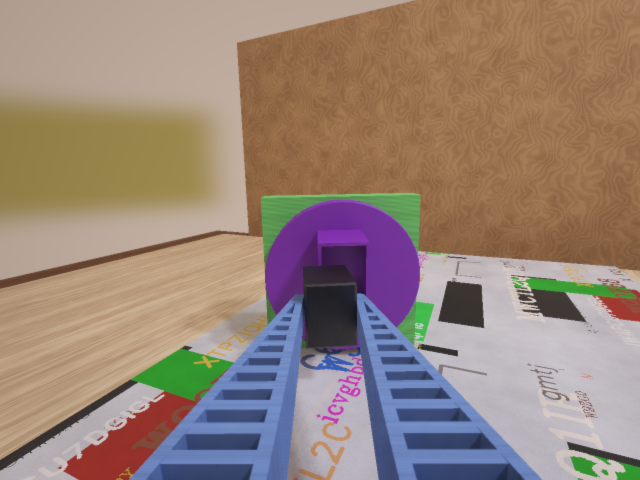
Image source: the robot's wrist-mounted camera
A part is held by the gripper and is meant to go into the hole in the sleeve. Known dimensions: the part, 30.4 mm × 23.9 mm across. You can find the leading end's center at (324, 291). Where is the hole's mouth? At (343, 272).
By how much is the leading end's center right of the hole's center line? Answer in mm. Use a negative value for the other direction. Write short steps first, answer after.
Leading end at (324, 291), hole at (343, 272)
Gap along the axis ≈ 8.8 mm
Pushed straight in, it lands at (324, 286)
Its miss has a component of 21.9 px left
Scale that way ≈ 1.67 px/mm
Offset = 21.9 / 1.67 = 13.1 mm
Answer: -13.1
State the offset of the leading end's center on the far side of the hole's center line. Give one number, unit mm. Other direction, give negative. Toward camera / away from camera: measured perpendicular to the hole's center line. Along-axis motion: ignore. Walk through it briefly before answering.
Leading end at (324, 291), hole at (343, 272)
Gap along the axis ≈ 8.8 mm
Pushed straight in, it lands at (324, 286)
Its miss has a component of 9.5 px farther from the camera
Scale that way ≈ 1.59 px/mm
Offset = 9.5 / 1.59 = 6.0 mm
Answer: +6.0
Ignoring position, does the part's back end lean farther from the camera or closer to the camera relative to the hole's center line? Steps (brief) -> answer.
If it were straight, the part would be seen about 20° from end-on
It's seen about 17° from end-on
Its back end leans 20 - 17 = 3° closer to the camera, so its leading end points farther from the camera
Answer: Closer
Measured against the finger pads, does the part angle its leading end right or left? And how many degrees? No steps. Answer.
5° left
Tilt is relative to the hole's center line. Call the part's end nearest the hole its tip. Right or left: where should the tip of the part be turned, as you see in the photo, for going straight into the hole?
right
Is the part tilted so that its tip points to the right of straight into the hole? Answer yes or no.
no
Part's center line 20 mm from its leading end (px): (327, 301)
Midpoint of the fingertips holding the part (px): (329, 302)
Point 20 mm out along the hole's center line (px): (347, 284)
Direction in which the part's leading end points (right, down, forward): [-0.06, -0.13, 0.99]
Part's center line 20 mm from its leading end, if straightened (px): (325, 304)
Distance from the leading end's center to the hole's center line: 14.4 mm
